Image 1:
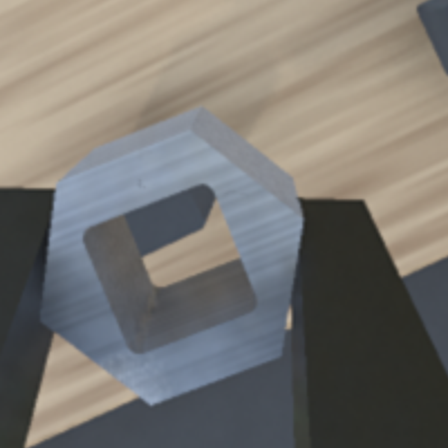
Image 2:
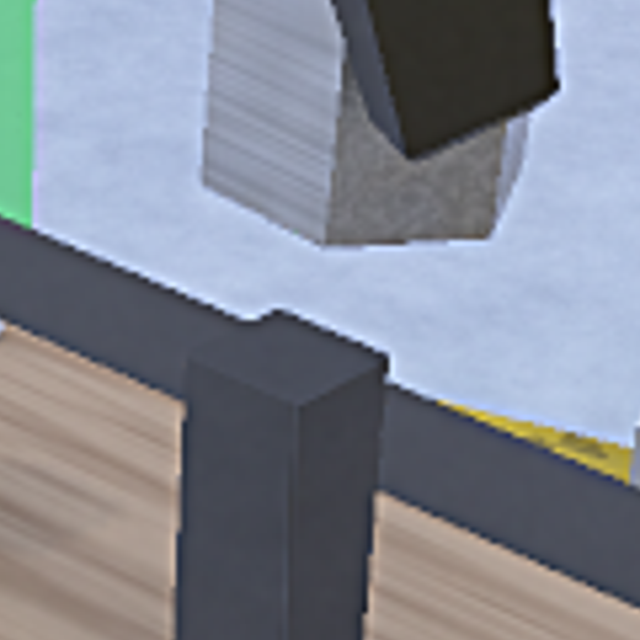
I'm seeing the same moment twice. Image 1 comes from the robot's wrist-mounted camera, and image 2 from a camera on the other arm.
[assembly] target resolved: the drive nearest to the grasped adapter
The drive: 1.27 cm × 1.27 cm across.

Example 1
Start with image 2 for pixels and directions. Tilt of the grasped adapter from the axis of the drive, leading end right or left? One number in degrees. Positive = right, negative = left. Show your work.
Leading end at (363, 177)
10 mm back along its center line: (376, 59)
If it were straight, that would be at (373, 56)
The difference has a component of 2.8 px right
At about 13.07 px/mm, that's 2.8 / 13.07 = 0.2 mm
Its tail end leans asin(0.2 / 10) = 1° that way, so its leading end points left
Answer: -1

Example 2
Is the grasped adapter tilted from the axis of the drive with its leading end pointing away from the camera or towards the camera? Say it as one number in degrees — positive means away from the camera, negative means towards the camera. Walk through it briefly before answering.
Leading end at (363, 177)
10 mm back along its center line: (376, 59)
If it were straight, that would be at (373, 56)
The difference has a component of 1.8 px towards the camera
At about 4.91 px/mm, that's 1.8 / 4.91 = 0.4 mm
Its tail end leans asin(0.4 / 10) = 2° that way, so its leading end points away from the camera
Answer: 2

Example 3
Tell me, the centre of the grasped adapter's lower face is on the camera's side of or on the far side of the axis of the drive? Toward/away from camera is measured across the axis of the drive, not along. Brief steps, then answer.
Image 2: leading end at (363, 177), drive at (287, 355)
Image 1: leading end at (186, 218), drive at (143, 204)
Let g be the gap along the axis, d the offset away from image 2's camera, and s the offset to the right in image 2
s ≈ 5.0 mm
In image 2 it looks 14.3 mm out along the axis: 0.89 g + 0.46 d - 0.01 s = 14.3
In image 1 it looks 4.9 mm across the axis (right is positive): -0.98 d - 0.19 s = 4.9
Solving: g = 19.2 mm, d = -6.0 mm
Answer: Camera's side

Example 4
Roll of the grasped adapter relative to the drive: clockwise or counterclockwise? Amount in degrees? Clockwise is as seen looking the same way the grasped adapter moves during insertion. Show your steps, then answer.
Across its leading end, its midline runs from (250, 122) to (483, 236)
Matched to the drive, that would run from (242, 125) to (491, 232)
So it's rolled about 4° clockwise
Answer: 4° clockwise
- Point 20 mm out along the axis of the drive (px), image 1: (120, 234)
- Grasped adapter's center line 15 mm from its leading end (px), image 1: (177, 245)
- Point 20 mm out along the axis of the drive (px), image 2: (303, 133)
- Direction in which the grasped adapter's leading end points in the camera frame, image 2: [-0.06, 0.81, 0.58]
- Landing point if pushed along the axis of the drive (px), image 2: (345, 393)
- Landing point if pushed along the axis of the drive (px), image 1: (200, 191)

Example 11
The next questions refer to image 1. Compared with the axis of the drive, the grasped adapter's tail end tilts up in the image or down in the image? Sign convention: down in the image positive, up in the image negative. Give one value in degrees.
0

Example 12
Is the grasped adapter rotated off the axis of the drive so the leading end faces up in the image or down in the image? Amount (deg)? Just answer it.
0°
